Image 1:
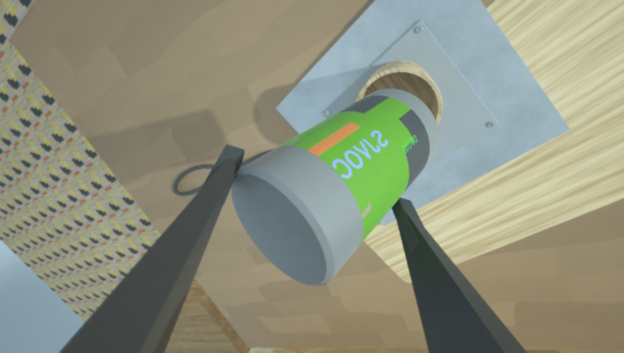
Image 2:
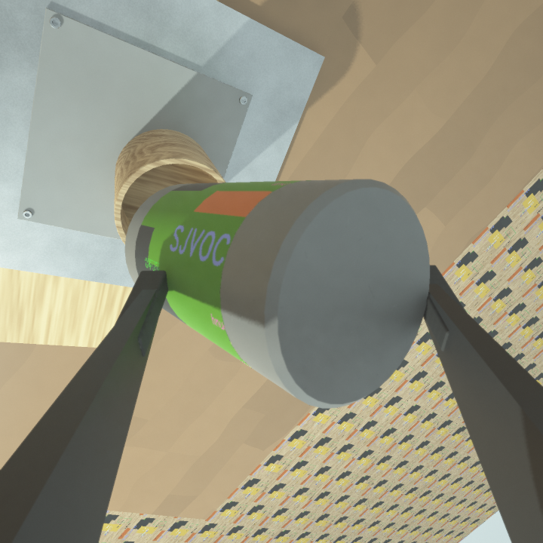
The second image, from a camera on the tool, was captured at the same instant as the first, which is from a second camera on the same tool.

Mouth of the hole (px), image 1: (396, 112)
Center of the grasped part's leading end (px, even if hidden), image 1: (392, 133)
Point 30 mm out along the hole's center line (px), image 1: (395, 123)
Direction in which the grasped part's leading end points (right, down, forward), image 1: [0.64, -0.48, 0.60]
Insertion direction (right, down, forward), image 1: [0.29, -0.45, 0.85]
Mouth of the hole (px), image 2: (178, 217)
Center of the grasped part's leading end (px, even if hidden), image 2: (188, 247)
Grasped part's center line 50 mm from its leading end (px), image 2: (243, 263)
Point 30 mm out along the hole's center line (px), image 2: (185, 240)
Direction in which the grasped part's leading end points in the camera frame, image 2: [-0.58, -0.17, 0.80]
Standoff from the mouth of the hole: 43.9 mm
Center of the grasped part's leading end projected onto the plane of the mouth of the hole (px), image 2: (176, 212)
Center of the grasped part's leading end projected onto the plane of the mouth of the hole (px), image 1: (394, 116)
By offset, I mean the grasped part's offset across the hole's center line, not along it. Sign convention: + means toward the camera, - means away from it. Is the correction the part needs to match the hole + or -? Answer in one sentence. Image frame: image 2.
The correction is -.
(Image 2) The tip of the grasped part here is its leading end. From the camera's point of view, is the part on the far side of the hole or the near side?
The near side
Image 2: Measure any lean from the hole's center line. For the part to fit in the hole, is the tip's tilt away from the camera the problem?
Yes
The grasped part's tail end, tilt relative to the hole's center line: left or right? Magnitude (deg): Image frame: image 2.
Right, 21°
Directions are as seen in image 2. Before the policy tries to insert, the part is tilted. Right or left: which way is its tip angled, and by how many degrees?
Left, 21 degrees
